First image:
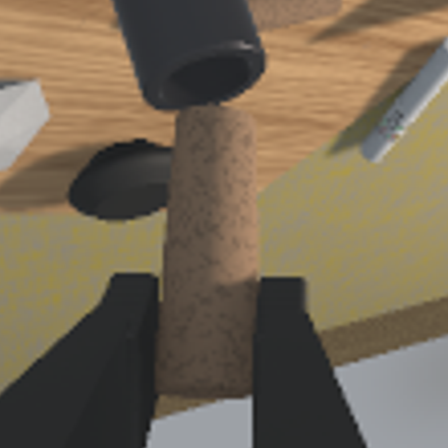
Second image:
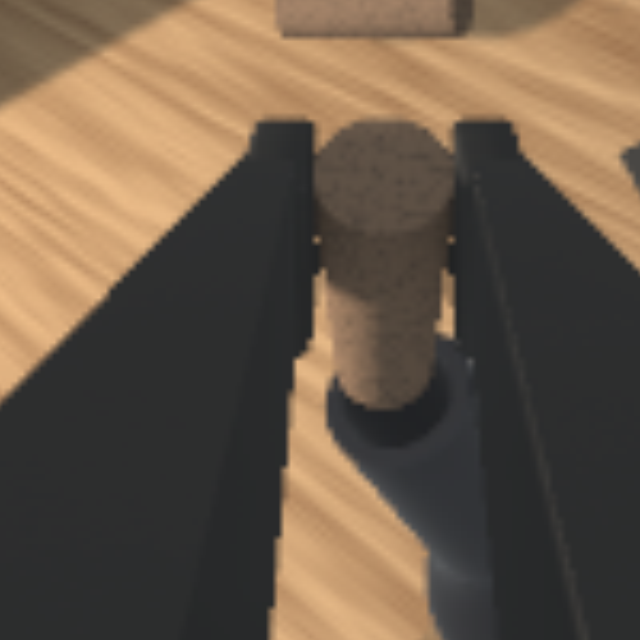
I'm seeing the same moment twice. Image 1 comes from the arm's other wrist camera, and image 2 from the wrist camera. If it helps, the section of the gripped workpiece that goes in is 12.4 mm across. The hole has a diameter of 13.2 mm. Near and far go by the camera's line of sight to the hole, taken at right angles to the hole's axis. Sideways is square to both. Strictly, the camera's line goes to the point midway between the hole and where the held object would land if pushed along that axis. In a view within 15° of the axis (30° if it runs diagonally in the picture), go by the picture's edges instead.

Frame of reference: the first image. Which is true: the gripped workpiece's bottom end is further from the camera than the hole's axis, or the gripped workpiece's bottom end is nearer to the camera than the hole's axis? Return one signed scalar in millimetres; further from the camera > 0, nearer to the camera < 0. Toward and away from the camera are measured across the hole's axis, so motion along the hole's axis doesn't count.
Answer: +0.8
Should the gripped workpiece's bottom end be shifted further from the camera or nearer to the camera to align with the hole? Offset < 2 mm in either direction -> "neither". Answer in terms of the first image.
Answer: neither
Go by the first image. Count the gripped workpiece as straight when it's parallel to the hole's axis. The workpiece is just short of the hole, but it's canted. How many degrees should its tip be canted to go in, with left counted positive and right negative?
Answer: +19°
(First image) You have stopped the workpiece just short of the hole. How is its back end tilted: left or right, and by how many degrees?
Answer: Left, 19°
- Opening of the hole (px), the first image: [206, 81]
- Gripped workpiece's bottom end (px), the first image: [215, 120]
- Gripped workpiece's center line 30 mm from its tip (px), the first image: [208, 339]
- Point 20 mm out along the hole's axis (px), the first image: [251, 216]
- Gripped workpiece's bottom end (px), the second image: [383, 365]
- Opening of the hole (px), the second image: [396, 394]
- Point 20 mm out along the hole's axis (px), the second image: [334, 311]
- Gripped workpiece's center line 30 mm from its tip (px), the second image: [383, 215]
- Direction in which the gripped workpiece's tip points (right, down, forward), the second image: [0.00, 0.59, 0.81]
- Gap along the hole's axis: 5.4 mm
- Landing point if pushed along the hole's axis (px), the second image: [399, 386]
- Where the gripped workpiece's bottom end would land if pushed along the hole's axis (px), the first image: [204, 85]
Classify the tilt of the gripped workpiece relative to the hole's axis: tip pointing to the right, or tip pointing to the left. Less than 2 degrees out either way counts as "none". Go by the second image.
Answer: Left
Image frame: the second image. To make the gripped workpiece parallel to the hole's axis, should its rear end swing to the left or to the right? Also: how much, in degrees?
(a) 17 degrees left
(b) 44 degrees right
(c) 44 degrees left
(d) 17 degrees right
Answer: a
